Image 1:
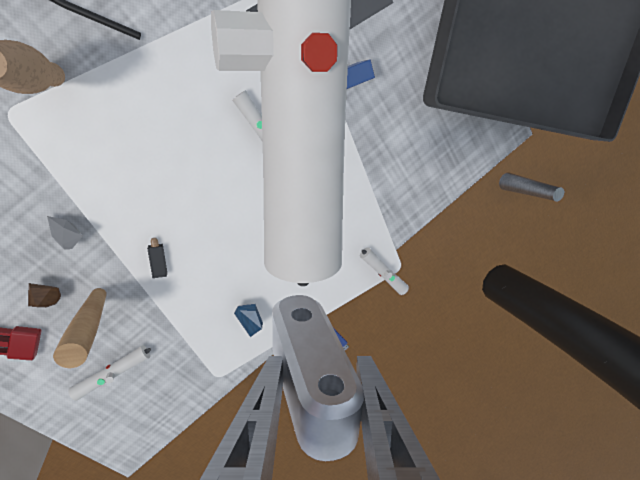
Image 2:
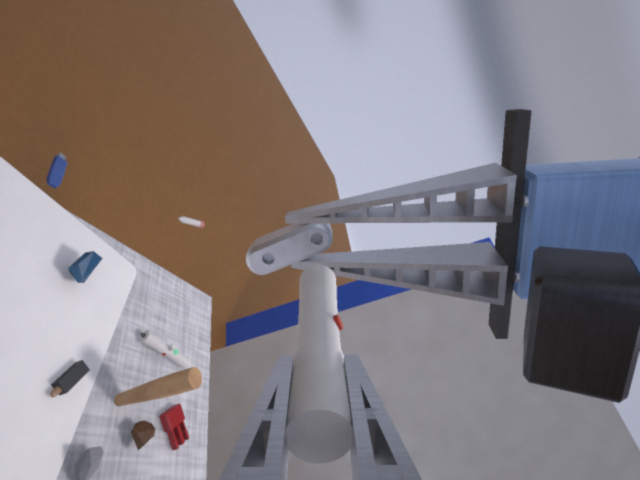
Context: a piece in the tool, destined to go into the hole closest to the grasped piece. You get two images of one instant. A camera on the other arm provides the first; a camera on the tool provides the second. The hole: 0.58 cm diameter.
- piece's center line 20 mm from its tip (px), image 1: [303, 182]
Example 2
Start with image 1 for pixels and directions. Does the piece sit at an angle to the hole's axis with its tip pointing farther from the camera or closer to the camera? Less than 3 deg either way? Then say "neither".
neither
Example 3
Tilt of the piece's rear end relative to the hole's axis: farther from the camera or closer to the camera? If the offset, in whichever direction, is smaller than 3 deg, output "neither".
neither
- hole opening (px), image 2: [316, 239]
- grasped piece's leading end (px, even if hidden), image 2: [317, 275]
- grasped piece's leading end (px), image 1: [303, 283]
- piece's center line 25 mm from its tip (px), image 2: [318, 306]
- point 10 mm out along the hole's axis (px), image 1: [334, 351]
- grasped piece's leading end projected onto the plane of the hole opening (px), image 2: [317, 253]
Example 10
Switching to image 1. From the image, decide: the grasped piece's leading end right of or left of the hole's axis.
left
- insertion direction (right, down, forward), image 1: [-0.05, 0.88, 0.47]
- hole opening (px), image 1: [331, 384]
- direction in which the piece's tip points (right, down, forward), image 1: [-0.02, 0.88, 0.47]
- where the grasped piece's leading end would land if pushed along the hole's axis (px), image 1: [299, 382]
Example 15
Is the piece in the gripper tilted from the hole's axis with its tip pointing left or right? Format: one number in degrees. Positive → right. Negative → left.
+1
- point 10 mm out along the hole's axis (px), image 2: [317, 246]
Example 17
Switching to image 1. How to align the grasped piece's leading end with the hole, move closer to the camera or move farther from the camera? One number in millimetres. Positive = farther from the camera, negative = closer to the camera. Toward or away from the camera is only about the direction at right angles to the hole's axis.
-0.1
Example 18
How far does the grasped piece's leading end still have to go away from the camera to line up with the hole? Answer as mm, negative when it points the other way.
-0.1
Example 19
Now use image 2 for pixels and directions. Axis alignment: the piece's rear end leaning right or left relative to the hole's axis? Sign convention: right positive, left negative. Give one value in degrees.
0
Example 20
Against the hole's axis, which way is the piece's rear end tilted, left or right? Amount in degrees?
0 deg
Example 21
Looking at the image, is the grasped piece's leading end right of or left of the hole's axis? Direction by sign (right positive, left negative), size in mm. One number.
+0.2
